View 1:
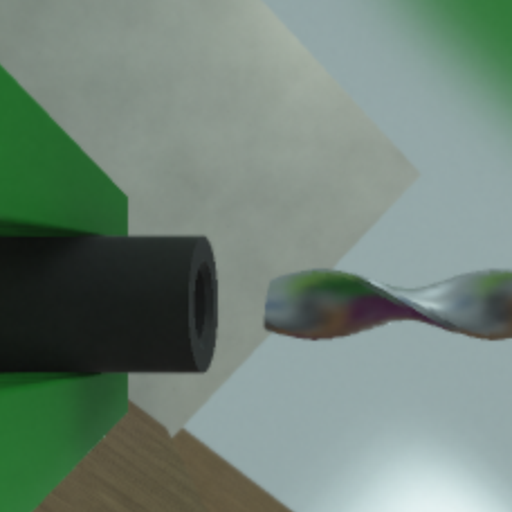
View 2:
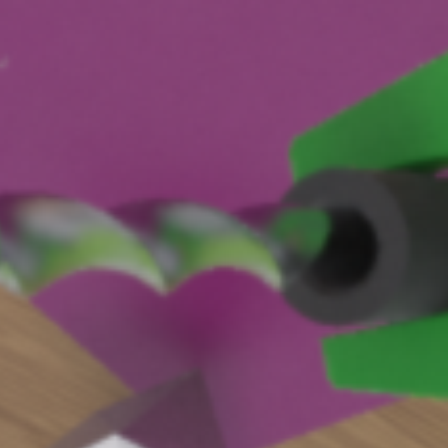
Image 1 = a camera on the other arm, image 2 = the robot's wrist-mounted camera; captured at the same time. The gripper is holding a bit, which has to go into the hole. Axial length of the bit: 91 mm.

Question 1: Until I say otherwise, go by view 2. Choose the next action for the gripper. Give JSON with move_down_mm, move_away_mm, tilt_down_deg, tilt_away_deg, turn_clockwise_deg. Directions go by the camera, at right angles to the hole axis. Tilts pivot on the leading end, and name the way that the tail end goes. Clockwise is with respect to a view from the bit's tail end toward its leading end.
{"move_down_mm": 0.0, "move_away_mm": 0.0, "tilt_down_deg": 0, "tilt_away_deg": 0, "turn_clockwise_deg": 0}

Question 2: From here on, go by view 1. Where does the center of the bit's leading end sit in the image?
(268,304)

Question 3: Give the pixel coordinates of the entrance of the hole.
(204,304)

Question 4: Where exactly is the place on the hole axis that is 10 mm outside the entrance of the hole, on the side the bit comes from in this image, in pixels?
(297,304)

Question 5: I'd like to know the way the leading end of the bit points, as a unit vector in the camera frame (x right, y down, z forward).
[-1.00, 0.00, 0.05]

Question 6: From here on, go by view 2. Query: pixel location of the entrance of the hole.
(336,246)

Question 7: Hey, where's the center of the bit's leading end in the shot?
(301,246)

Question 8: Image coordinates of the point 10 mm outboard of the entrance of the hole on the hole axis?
(285,246)

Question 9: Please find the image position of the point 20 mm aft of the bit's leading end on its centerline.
(185,245)

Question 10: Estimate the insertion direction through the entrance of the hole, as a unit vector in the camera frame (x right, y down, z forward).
[0.45, 0.00, 0.89]

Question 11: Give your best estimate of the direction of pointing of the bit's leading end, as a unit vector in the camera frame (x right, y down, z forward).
[0.45, 0.00, 0.89]

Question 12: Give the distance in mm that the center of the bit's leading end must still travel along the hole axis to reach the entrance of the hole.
7.0 mm

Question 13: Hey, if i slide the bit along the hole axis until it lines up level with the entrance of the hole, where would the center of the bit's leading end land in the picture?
(336,246)

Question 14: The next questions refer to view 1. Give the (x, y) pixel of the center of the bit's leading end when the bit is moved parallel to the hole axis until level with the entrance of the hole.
(204,304)

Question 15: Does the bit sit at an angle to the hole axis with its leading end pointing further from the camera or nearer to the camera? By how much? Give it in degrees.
0°
